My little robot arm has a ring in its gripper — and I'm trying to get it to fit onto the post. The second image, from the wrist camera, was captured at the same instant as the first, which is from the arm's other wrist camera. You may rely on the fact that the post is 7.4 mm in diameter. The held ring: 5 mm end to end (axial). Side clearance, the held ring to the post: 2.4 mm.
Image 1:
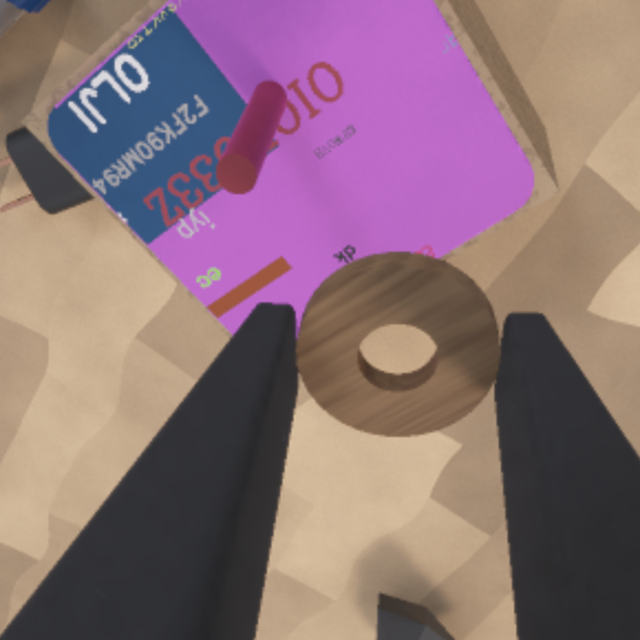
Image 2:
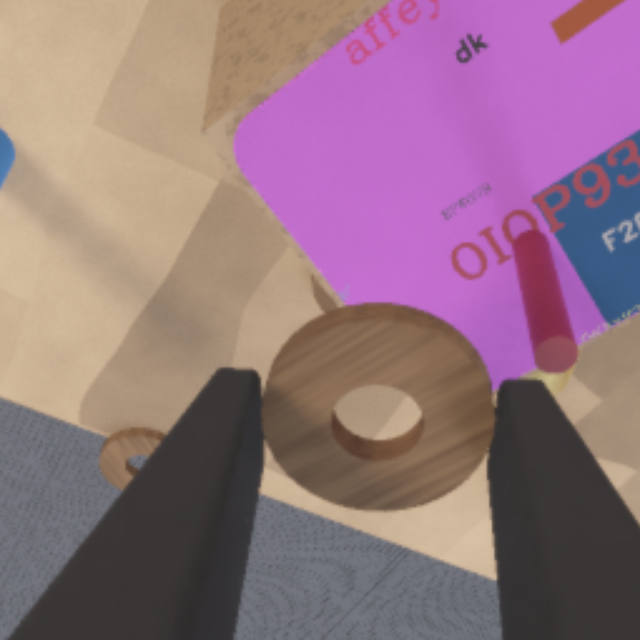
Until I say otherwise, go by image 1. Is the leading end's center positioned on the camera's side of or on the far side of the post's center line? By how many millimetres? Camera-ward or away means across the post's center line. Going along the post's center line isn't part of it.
Far side, 4.5 mm

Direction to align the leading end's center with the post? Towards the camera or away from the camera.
Towards

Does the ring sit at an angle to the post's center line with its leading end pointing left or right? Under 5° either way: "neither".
neither

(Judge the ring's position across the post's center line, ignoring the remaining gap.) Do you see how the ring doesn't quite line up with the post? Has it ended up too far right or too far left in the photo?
It's ended up too far right.

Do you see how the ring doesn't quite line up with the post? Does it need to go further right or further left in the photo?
It needs to go further left.
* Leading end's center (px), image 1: [398, 341]
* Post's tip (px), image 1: [236, 174]
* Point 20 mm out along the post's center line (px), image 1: [214, 224]
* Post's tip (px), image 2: [556, 355]
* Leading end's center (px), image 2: [378, 403]
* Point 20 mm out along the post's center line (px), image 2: [572, 424]
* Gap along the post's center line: 33.7 mm
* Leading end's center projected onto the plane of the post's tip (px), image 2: [382, 286]
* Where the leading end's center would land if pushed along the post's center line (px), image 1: [402, 241]
